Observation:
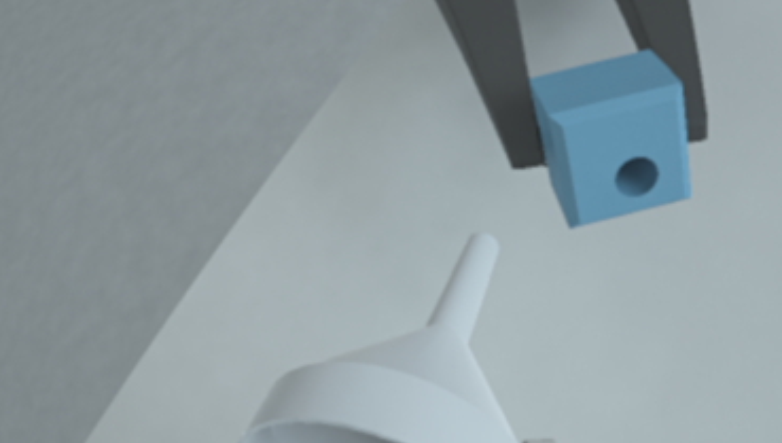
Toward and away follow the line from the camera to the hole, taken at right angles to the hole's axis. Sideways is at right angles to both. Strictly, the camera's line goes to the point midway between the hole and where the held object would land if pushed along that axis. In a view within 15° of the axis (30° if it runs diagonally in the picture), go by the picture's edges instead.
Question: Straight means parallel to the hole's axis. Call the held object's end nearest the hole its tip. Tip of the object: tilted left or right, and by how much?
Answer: Right by 22°
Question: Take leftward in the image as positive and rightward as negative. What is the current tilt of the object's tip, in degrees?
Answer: -22°
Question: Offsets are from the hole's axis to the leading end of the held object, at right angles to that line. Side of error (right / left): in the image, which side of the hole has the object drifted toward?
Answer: Left
